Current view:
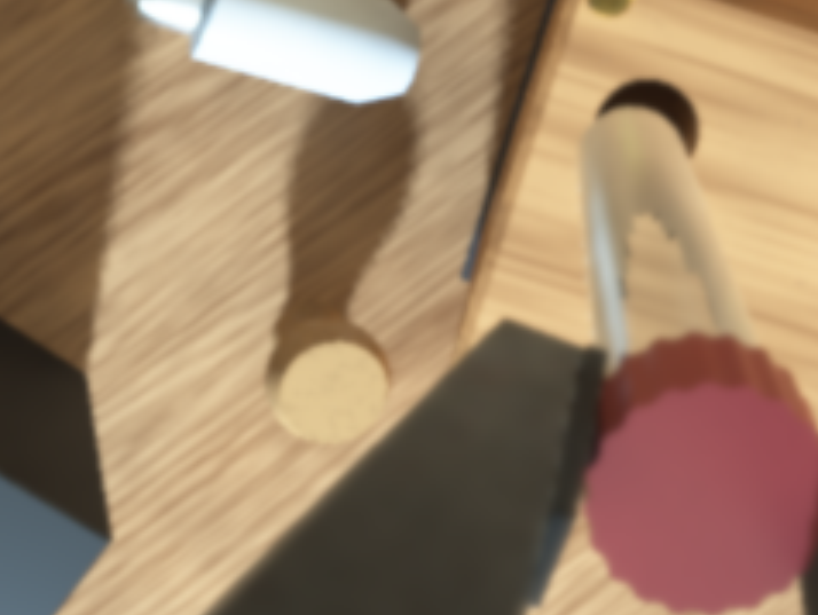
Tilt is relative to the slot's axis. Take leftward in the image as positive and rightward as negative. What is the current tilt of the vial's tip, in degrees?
2°
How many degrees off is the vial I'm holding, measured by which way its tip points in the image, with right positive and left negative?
-2°
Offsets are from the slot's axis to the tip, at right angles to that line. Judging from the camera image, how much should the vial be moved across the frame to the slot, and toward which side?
3.0 mm toward the right
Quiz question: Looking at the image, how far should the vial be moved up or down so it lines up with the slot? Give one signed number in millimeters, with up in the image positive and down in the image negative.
-1.3 mm
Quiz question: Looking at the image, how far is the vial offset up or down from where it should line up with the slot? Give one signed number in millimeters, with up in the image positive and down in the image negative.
+1.3 mm
